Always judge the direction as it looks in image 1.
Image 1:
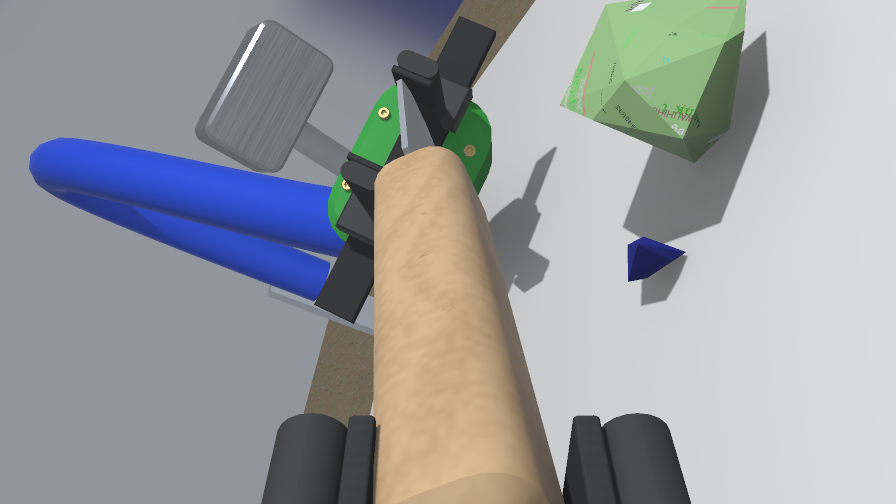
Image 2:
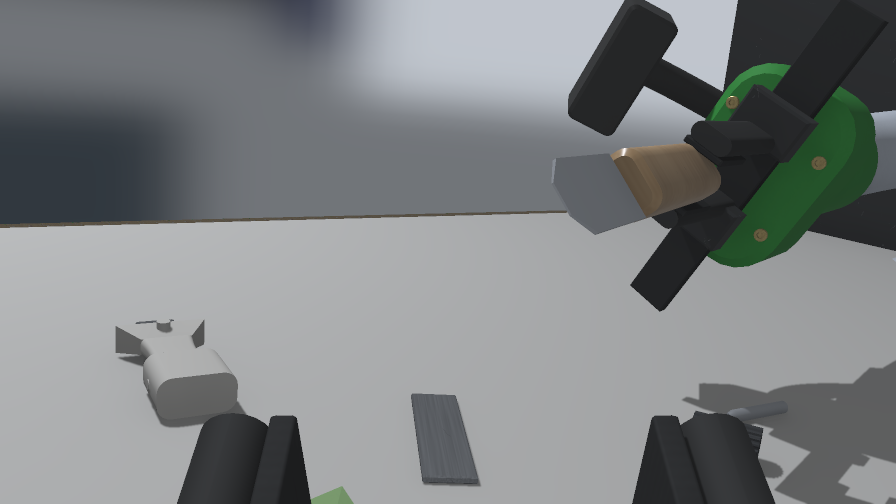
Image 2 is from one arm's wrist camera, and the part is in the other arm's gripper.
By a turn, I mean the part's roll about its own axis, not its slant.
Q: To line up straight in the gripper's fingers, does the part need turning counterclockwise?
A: no

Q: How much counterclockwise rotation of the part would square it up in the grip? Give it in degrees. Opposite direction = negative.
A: -23

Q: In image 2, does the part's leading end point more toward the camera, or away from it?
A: toward
